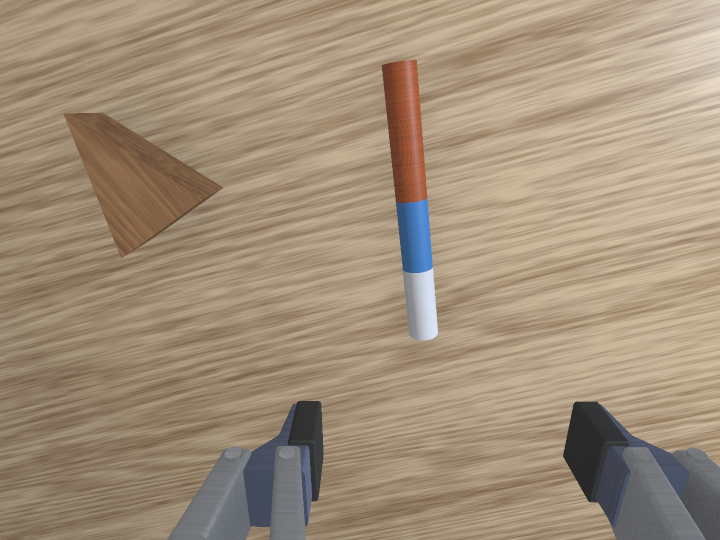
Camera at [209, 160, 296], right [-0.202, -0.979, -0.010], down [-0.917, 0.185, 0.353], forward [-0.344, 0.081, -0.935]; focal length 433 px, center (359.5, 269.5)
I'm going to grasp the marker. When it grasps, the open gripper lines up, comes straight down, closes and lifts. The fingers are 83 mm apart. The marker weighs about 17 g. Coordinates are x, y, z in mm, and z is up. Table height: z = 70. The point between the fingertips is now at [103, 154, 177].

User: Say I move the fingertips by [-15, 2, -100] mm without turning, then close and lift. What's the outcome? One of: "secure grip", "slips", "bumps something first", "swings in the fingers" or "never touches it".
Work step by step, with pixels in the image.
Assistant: Open fingertips: [340, 328] and [487, 327]
Their height above the table: 7 mm
Way in: clear.
The fingers overlap it by 9 mm from their tips.
Width at the pads: 16 mm
Once gripped, the pads press on it head-on.
Weight: about 17 g
Center of mass: [412, 213], 64 mm horizontally from the middle of where it's gripped
The pads can hold that.
Answer: secure grip

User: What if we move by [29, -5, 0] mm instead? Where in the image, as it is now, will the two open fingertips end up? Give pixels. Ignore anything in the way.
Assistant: [316, 355] and [579, 355]

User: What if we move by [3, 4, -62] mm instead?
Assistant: [324, 333] and [499, 333]

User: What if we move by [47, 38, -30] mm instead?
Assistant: [203, 290] and [424, 290]

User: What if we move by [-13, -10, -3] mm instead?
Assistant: [359, 447] and [594, 447]
